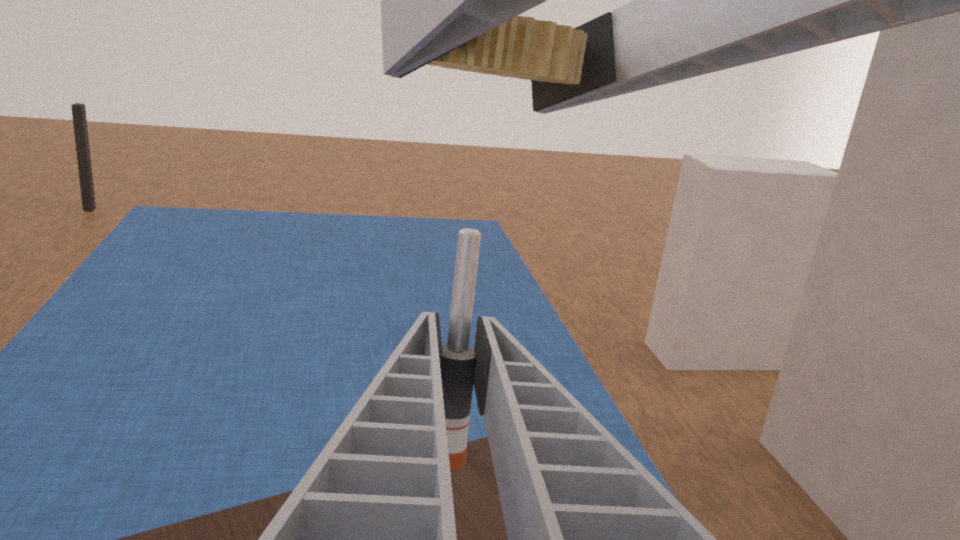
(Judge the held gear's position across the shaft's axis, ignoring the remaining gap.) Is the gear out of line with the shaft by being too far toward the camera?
Yes

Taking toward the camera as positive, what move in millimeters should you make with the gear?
-3.5 mm

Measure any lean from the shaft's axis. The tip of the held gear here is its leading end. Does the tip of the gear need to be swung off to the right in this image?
Yes.

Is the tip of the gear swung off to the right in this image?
No.
